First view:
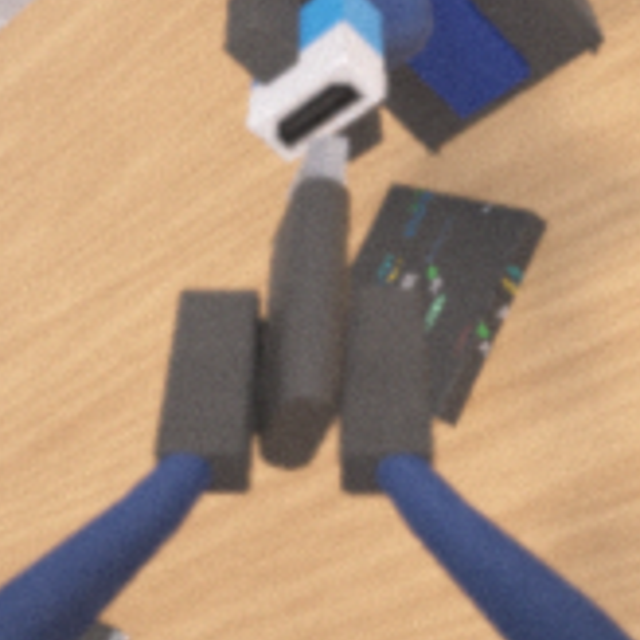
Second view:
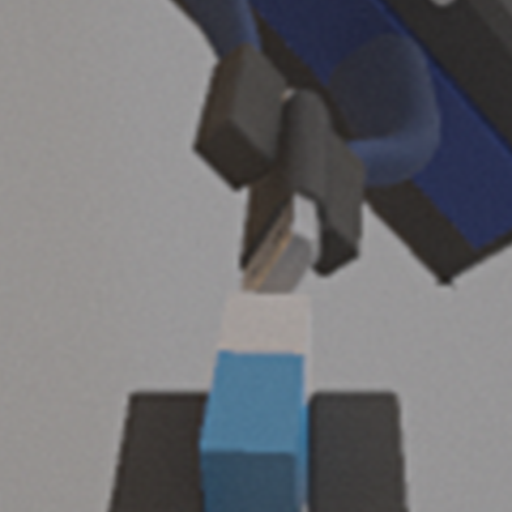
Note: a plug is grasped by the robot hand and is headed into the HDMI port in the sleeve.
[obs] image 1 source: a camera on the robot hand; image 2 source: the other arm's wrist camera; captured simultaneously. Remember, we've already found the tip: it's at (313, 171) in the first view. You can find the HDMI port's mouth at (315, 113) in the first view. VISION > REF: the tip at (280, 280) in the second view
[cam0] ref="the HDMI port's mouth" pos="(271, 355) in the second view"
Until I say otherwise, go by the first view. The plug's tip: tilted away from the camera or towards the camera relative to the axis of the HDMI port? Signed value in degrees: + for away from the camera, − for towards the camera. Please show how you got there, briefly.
If it were straight, the plug would be seen about 37° from end-on
It's seen about 42° from end-on
Its back end leans 42 - 37 = 5° away from the camera, so its tip points towards the camera
Answer: -5
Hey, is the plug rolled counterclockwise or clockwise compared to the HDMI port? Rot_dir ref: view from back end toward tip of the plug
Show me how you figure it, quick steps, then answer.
Across its tip, its midline runs from (297, 166) to (329, 175)
Matched to the HDMI port, that would run from (302, 161) to (324, 180)
So it's rolled about 31° counterclockwise
Answer: counterclockwise
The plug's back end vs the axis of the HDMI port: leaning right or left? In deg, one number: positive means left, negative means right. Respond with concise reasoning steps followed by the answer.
Tip at (313, 171)
30 mm back along its center line: (302, 346)
If it were straight, that would be at (309, 333)
The difference has a component of 6.6 px left
At about 8.85 px/mm, that's 6.6 / 8.85 = 0.7 mm
Its back end leans asin(0.7 / 30) = 1° that way, so its tip points right
Answer: 1
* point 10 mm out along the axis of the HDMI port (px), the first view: (314, 154)
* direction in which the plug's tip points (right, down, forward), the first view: [0.08, -0.64, 0.76]
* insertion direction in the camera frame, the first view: [0.06, -0.58, 0.81]
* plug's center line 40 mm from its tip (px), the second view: (290, 133)
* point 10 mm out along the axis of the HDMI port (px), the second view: (278, 300)
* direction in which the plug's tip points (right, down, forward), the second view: [-0.09, 0.51, -0.86]
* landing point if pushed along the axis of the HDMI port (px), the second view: (271, 355)
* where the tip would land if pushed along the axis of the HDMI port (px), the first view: (315, 113)
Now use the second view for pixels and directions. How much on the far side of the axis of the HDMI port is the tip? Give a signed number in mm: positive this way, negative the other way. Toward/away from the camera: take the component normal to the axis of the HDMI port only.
0.0
